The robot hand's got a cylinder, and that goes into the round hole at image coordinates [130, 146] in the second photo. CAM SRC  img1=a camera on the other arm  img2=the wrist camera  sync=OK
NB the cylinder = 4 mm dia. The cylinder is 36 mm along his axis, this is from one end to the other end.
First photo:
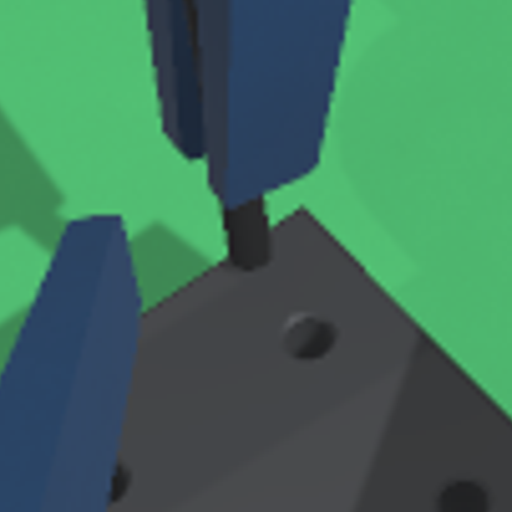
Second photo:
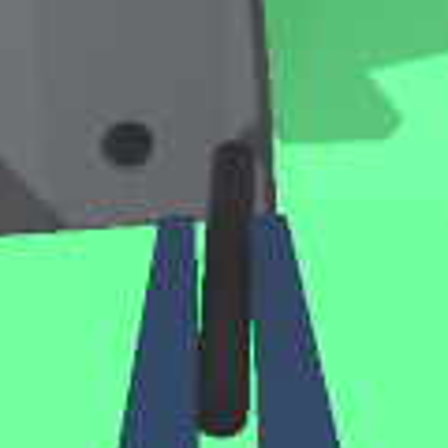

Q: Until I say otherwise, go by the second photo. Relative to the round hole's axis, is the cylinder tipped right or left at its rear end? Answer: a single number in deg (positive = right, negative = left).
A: -1
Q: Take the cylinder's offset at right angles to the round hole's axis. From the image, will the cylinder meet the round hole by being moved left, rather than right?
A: Yes
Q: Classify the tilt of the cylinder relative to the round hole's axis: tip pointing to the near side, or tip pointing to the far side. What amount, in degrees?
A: Near side, 2°
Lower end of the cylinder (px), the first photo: [250, 252]
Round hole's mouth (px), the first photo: [307, 336]
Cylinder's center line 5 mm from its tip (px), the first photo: [245, 220]
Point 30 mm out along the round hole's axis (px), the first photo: [262, 134]
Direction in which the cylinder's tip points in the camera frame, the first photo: [-0.07, 0.55, 0.83]
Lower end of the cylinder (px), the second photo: [233, 160]
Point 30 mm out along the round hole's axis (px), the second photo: [111, 330]
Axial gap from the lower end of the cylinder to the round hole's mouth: 3 mm
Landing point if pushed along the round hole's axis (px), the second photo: [233, 146]
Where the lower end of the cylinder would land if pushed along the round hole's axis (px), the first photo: [254, 268]
